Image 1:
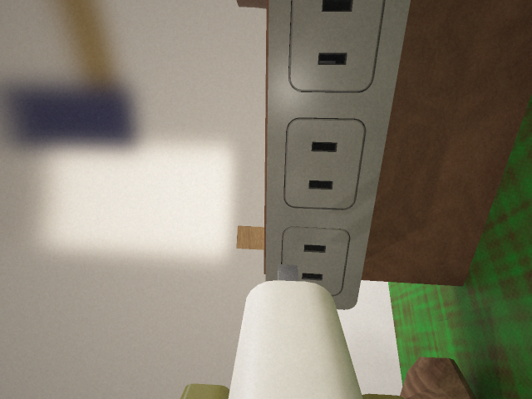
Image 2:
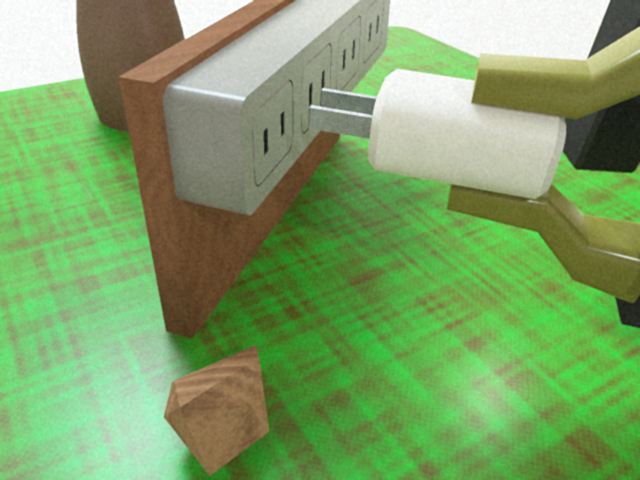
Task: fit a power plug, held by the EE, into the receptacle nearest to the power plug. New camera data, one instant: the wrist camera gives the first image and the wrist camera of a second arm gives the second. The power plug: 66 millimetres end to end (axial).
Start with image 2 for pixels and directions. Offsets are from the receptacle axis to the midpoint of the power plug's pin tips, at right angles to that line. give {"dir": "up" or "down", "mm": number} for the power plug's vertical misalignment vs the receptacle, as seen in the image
{"dir": "up", "mm": 9.0}
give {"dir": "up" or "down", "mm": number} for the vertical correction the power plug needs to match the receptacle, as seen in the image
{"dir": "down", "mm": 9.0}
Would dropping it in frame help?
Yes
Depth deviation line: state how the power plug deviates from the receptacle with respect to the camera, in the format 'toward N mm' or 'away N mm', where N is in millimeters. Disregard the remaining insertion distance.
toward 4.2 mm
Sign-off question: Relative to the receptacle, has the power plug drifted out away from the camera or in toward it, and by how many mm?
In toward the camera, 4.2 mm
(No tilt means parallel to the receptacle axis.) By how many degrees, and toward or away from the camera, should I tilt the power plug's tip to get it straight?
5.3 degrees, away from the camera.
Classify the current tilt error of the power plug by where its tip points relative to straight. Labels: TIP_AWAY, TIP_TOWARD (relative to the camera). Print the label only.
TIP_TOWARD
